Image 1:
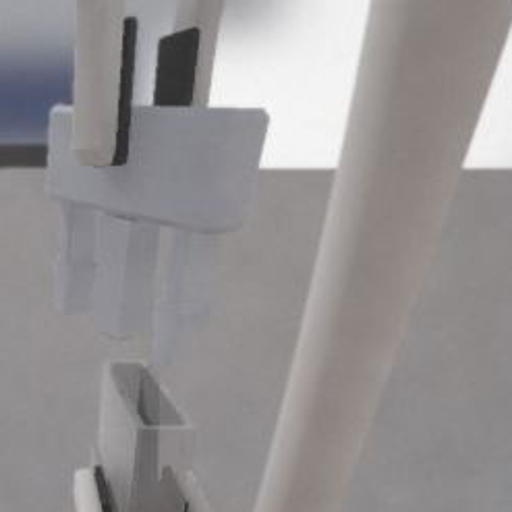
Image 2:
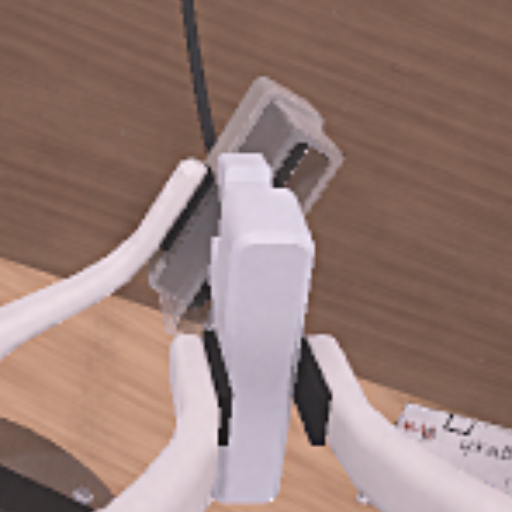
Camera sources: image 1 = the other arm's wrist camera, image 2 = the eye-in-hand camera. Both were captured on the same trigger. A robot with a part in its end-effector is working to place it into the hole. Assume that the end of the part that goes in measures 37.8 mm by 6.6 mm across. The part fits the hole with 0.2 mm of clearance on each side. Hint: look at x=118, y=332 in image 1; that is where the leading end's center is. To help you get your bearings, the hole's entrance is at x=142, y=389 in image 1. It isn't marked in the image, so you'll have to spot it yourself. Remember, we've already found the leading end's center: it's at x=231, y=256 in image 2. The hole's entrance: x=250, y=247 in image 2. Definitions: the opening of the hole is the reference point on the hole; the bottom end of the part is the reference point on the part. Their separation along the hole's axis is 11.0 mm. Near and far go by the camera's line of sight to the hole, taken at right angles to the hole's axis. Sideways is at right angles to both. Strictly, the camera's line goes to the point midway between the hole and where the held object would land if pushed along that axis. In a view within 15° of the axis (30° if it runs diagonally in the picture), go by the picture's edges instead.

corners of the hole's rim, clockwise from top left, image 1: x=110, y=362, x=141, y=362, x=187, y=425, x=144, y=426
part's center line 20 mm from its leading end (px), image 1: x=132, y=212
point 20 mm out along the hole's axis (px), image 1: x=154, y=280
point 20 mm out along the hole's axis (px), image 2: x=271, y=297
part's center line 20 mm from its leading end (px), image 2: x=245, y=325
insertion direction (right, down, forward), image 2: [0.00, -0.47, 0.88]
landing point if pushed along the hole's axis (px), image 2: x=222, y=231
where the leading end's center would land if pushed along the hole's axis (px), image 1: x=113, y=389
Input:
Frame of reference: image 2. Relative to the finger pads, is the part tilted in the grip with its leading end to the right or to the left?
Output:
right
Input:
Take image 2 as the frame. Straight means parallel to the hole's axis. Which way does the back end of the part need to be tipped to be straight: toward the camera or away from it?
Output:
The back end needs to be tipped toward the camera.
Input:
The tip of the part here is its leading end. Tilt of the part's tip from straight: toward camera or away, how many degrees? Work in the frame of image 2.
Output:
Toward, 5°
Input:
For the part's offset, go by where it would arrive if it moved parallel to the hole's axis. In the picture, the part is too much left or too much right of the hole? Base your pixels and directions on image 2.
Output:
Too much left
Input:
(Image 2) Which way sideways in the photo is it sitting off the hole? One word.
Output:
left
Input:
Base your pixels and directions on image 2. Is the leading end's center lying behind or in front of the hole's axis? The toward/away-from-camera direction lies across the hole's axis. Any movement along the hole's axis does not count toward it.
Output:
in front
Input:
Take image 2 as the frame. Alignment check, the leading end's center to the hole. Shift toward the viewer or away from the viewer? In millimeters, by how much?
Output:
4.7 mm away
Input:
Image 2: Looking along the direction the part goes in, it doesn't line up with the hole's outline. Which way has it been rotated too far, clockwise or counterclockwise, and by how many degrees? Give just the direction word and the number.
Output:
counterclockwise 29
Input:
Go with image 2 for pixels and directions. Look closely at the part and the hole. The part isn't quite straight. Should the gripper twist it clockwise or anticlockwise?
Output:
clockwise
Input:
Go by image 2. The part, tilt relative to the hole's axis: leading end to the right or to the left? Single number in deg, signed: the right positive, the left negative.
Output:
4
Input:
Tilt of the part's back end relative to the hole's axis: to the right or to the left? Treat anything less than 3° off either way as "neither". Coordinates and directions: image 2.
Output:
left
